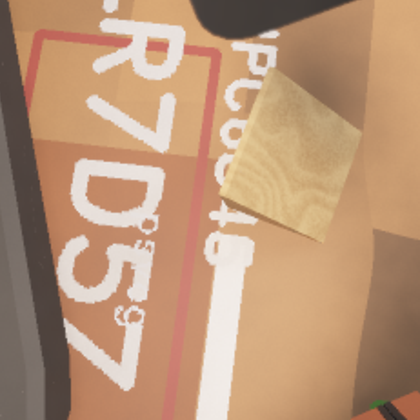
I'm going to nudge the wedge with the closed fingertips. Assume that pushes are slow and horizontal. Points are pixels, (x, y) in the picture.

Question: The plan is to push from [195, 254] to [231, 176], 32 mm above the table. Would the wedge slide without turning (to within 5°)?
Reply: No

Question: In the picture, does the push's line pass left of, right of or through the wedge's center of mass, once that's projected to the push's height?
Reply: Left of it
